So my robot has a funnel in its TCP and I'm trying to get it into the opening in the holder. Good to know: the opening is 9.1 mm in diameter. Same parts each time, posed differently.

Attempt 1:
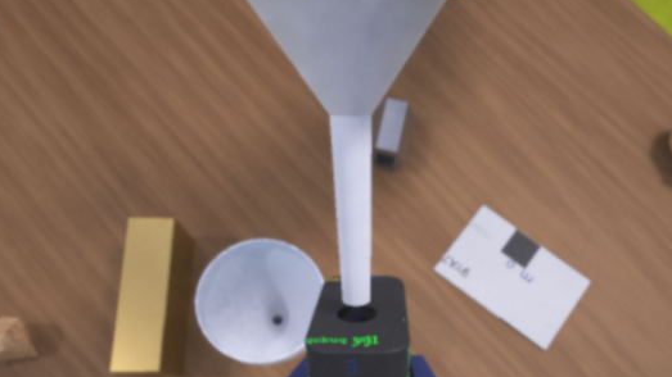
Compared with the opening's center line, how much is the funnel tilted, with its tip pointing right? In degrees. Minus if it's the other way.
0
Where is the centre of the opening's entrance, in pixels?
[356, 313]
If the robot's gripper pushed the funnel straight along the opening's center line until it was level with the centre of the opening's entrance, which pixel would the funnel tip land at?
[356, 313]

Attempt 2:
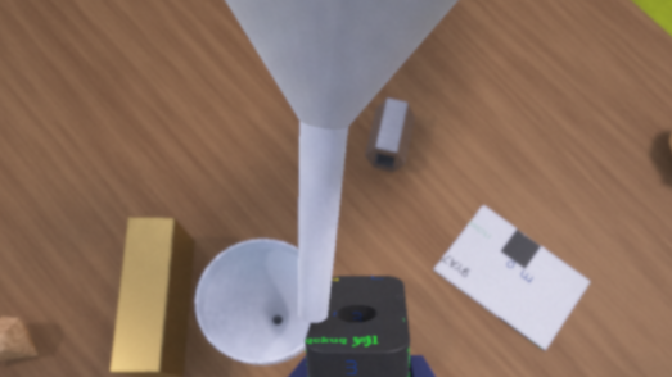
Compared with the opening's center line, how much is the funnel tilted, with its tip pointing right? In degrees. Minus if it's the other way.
-7
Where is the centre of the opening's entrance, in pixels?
[356, 313]
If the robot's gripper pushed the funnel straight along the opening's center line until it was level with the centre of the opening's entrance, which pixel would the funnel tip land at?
[313, 328]

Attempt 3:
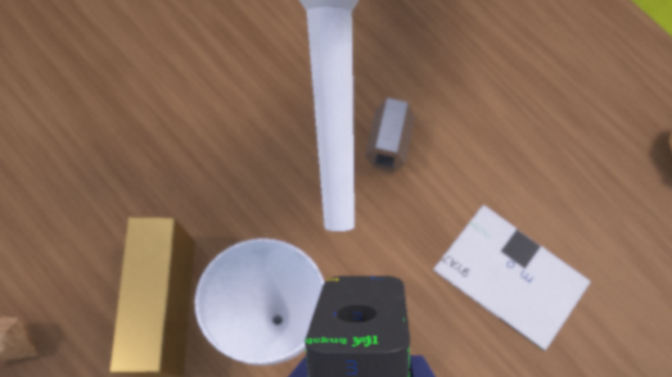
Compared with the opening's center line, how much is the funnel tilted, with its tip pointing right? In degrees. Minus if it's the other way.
0
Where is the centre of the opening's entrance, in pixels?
[356, 313]
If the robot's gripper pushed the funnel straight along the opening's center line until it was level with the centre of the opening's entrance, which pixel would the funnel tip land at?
[343, 310]

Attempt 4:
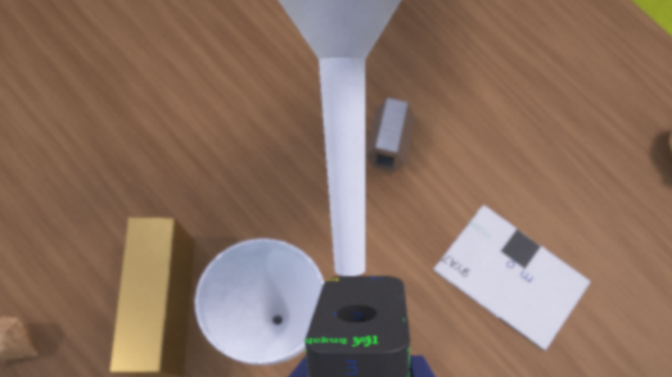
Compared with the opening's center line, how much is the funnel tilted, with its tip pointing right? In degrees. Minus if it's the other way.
0
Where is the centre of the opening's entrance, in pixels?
[356, 313]
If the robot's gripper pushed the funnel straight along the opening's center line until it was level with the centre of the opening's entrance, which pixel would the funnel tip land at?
[351, 321]

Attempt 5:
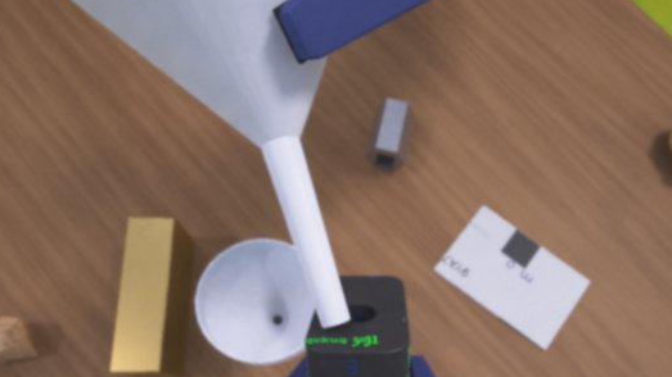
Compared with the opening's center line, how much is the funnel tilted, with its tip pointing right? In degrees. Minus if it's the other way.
14
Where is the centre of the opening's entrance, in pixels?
[356, 313]
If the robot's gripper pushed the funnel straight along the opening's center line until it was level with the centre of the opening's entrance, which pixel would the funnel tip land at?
[336, 328]

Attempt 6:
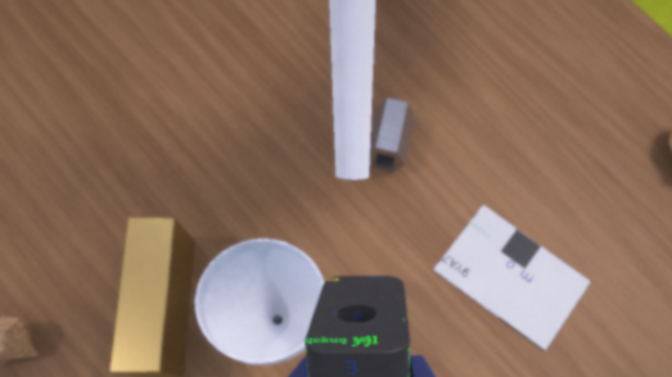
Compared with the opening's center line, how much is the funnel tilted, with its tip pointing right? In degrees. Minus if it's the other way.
-2
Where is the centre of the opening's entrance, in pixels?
[356, 313]
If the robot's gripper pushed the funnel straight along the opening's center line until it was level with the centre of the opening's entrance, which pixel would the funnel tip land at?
[357, 321]

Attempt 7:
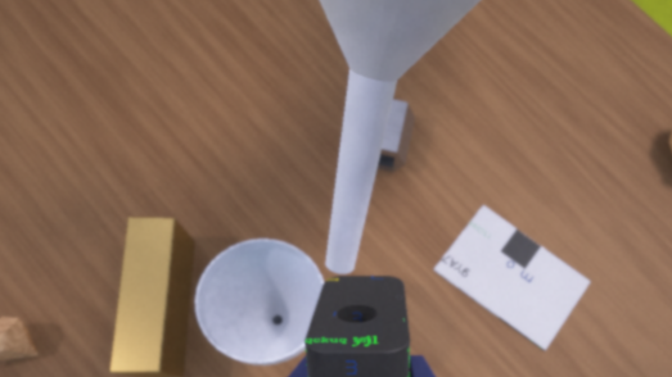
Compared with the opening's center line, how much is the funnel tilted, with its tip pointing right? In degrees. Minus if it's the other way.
-11
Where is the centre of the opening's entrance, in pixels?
[356, 313]
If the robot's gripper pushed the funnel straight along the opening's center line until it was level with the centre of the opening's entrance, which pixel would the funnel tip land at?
[342, 314]

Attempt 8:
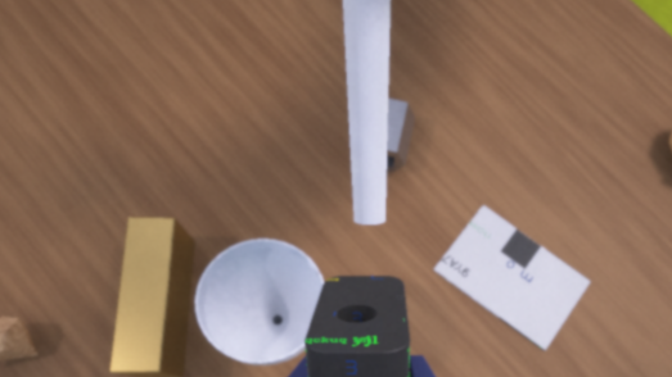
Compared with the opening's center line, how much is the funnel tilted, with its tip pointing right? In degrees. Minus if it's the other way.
0
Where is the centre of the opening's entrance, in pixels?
[356, 313]
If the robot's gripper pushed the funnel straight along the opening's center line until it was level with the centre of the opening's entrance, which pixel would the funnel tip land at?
[371, 321]
